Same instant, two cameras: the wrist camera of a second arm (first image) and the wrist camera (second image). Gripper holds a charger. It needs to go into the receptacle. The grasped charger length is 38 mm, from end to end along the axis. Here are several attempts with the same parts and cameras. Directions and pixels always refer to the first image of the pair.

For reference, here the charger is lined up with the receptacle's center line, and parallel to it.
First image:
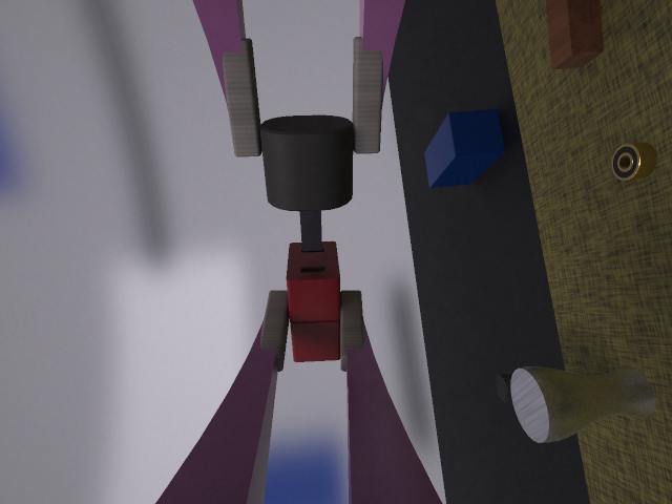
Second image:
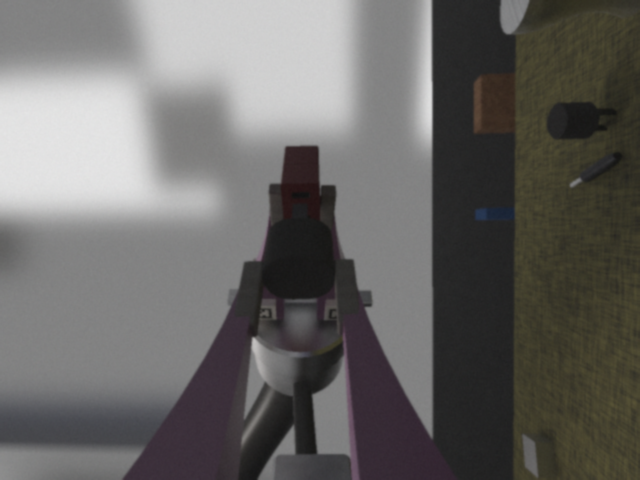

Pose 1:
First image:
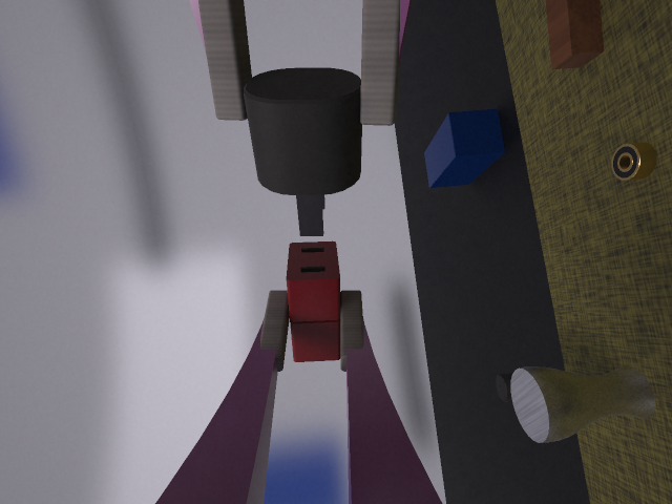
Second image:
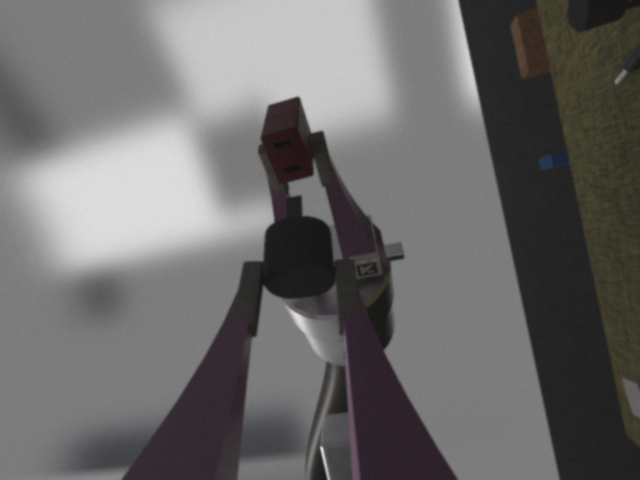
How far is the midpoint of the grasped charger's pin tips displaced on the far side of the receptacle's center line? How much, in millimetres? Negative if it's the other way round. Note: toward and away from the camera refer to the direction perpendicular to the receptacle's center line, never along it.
-13.5
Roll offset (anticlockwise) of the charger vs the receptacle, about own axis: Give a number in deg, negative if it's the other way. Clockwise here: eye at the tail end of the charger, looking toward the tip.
-4
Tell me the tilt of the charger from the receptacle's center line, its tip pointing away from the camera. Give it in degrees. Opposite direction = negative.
11
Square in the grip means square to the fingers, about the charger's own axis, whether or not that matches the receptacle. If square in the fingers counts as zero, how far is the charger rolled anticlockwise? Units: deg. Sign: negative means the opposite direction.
11
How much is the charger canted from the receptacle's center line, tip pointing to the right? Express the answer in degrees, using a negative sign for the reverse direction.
1
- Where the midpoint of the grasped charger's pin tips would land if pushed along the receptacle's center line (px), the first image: (315, 281)
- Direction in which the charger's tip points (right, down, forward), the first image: [0.02, 0.75, 0.66]
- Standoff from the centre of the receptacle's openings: 20.4 mm
